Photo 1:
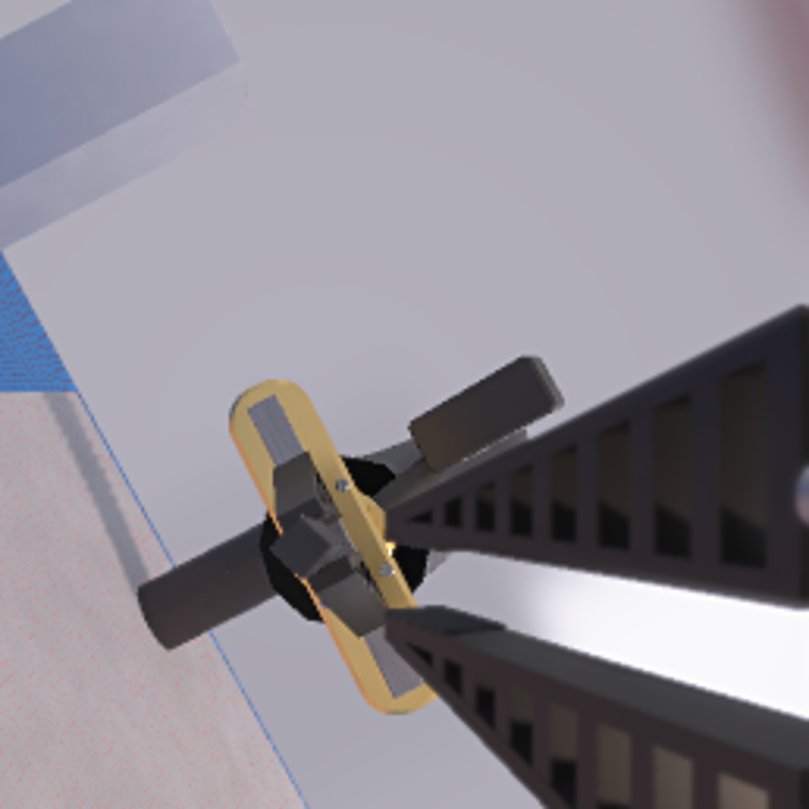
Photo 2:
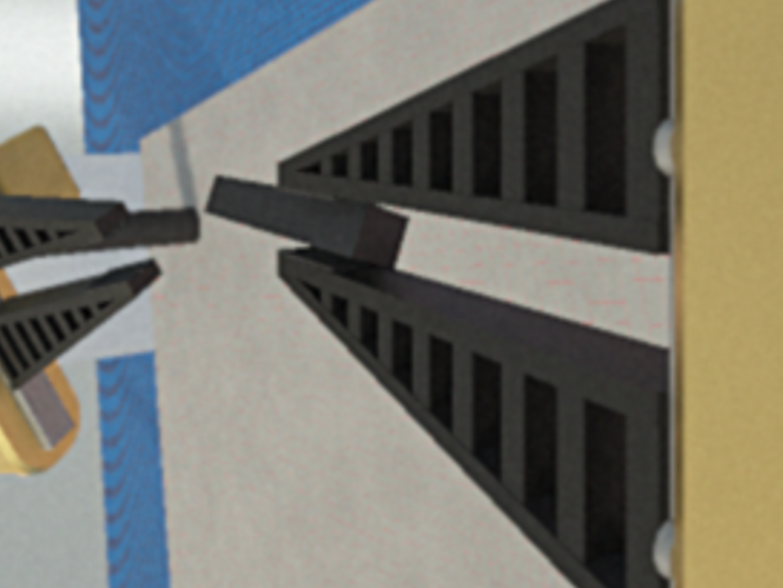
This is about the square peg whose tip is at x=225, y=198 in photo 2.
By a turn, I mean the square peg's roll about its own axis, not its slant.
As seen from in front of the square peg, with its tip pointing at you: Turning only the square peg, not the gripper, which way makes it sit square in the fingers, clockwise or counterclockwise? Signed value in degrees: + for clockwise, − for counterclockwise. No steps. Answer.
19.8

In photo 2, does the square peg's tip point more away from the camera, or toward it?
away

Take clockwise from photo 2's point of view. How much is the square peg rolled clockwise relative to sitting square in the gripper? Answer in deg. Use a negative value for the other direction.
19.8
